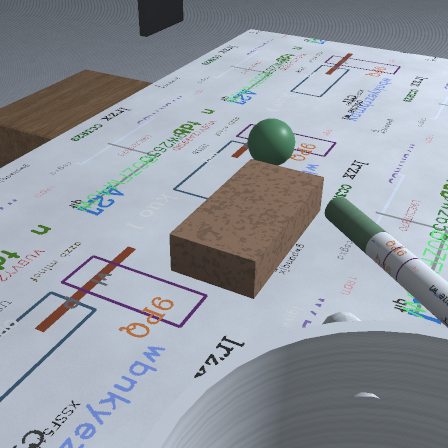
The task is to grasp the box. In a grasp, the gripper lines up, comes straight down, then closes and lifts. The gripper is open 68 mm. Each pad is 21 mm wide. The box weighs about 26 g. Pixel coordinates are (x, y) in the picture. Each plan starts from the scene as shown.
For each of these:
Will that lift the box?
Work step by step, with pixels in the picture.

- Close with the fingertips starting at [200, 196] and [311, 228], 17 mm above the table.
Way in: clear.
The fingers overlap it by 7 mm from their tips.
Width at the pads: 47 mm
Once gripped, the pads press on it head-on.
Weight: about 26 g
Center of mass: [252, 221], 2 mm horizontally from the middle of where it's gripped
The pads can hold that.
Answer: Yes.

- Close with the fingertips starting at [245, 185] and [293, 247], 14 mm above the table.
Way in: a finger hits the box at [262, 169].
Answer: No.

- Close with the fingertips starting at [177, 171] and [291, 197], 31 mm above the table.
Way in: clear.
Between the pads: nothing. They close 8 mm short of it.
Answer: No.
